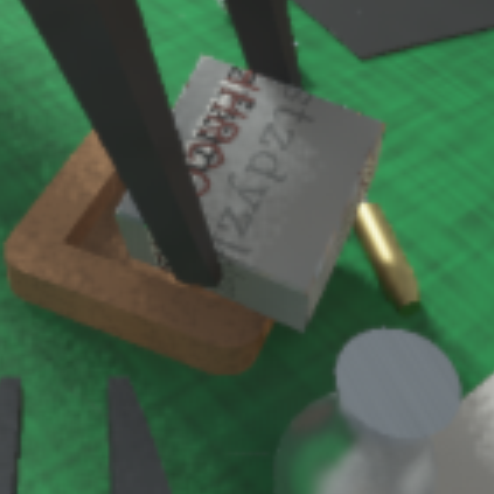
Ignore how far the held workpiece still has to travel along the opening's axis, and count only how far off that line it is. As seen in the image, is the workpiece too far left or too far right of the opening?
Too far right
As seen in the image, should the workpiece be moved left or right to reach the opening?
Left
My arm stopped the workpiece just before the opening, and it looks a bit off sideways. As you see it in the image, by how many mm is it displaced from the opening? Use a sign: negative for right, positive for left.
-17.5 mm
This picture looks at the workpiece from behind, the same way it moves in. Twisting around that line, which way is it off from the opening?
Clockwise.
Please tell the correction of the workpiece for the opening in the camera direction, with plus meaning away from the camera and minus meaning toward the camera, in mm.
+6.4 mm
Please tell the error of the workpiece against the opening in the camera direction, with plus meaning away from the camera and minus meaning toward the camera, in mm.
-6.4 mm
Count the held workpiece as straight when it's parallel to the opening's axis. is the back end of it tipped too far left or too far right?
left
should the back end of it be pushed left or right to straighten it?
right
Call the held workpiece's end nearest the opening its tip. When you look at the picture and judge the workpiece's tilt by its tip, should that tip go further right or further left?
The tip should go further left.
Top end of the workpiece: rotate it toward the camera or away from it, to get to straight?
Away
